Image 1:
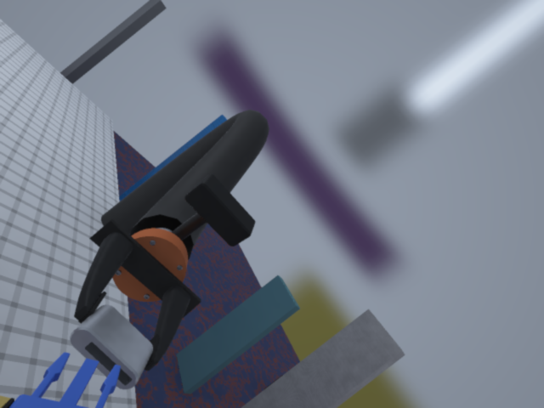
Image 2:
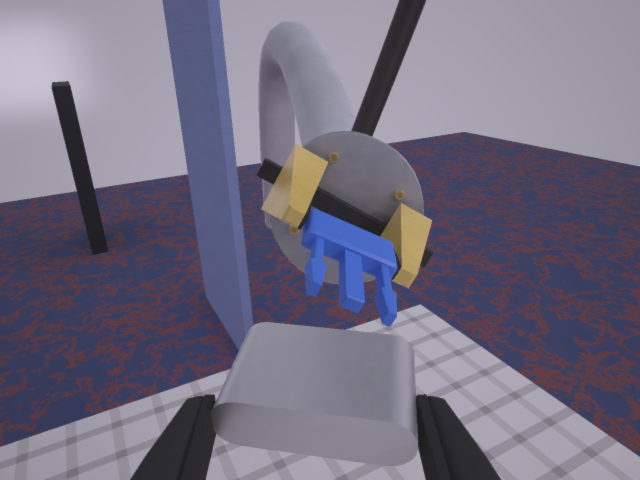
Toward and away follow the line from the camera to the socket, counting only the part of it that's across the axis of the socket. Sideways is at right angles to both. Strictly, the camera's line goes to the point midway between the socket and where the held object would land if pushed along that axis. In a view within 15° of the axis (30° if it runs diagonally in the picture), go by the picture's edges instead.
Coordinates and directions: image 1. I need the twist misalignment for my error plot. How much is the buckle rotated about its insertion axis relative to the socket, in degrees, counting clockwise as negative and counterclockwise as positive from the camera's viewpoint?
25°
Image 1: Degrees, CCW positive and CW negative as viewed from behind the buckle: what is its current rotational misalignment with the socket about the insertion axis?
25°
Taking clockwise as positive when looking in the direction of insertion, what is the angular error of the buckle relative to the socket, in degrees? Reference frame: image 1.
-25°
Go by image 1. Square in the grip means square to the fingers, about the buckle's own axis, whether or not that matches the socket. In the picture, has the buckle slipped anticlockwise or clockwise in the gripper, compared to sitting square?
clockwise
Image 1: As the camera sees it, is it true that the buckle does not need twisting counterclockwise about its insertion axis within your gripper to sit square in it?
No
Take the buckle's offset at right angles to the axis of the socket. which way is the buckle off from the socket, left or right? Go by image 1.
left
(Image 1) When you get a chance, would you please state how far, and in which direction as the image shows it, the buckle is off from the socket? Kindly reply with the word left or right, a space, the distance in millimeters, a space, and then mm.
left 7.0 mm
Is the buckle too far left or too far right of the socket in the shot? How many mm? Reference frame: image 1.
Left, 7.0 mm
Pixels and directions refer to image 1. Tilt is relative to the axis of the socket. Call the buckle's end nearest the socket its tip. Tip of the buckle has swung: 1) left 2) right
1
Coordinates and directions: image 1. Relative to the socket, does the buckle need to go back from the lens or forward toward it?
Back from the lens, 5.8 mm.
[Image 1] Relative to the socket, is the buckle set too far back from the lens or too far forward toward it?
Too far forward toward the lens, 5.8 mm.
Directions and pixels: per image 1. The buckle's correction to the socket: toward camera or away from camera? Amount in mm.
Away from camera, 5.8 mm.
